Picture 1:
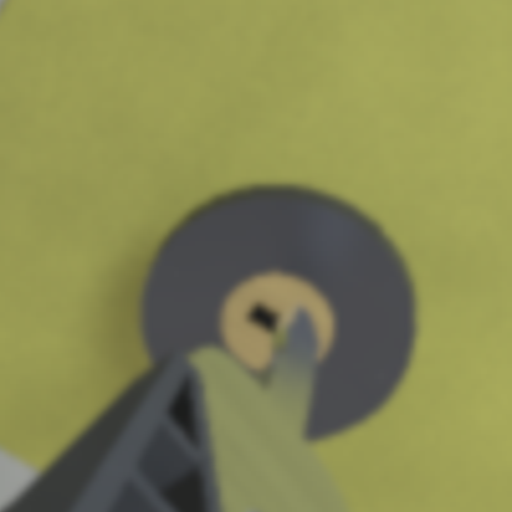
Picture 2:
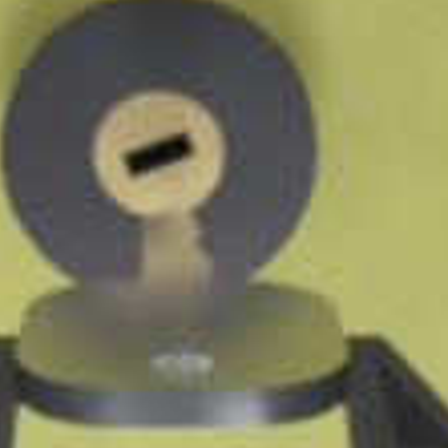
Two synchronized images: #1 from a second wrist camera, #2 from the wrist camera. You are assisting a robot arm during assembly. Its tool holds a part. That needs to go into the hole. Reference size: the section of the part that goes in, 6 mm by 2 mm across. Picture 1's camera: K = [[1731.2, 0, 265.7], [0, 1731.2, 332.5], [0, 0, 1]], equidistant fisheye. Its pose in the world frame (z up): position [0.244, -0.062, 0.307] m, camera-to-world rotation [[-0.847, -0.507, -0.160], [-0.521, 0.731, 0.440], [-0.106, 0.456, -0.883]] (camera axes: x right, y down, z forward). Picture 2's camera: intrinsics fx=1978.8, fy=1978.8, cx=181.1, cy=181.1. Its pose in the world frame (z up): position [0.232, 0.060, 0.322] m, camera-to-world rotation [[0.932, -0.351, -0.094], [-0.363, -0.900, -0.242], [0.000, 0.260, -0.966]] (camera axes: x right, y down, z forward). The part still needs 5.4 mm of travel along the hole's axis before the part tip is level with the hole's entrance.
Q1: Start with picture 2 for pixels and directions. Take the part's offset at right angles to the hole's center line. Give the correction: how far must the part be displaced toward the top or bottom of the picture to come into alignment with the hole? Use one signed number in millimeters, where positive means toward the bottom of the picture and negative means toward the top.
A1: -5 mm
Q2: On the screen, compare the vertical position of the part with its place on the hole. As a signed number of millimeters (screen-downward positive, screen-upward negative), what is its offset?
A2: +5 mm
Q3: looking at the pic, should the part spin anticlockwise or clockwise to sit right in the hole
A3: anticlockwise
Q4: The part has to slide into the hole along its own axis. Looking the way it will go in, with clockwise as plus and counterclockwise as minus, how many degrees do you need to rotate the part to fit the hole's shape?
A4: -21°
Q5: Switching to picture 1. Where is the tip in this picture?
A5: (298, 314)
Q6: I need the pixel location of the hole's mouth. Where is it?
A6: (277, 325)
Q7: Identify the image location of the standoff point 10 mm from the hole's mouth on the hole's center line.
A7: (267, 369)
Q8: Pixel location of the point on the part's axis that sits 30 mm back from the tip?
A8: (264, 464)
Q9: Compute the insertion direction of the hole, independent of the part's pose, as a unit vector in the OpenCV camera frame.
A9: [0.11, -0.46, 0.88]
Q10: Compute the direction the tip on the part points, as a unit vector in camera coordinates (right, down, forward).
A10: [0.12, -0.45, 0.89]
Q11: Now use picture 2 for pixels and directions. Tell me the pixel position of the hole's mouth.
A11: (158, 154)
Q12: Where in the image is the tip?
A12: (177, 218)
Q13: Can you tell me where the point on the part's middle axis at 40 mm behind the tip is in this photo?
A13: (182, 371)
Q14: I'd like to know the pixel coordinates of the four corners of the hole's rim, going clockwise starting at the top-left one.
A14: (121, 154), (186, 129), (196, 154), (131, 179)
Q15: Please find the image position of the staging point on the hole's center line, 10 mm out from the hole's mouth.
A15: (157, 182)
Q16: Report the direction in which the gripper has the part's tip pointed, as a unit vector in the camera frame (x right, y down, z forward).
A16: [-0.01, -0.26, 0.97]
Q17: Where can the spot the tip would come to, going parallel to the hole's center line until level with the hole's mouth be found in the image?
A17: (177, 202)
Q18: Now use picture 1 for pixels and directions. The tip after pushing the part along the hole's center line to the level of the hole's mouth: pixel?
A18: (302, 291)
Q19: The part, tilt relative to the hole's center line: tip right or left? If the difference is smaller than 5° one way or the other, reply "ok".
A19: ok
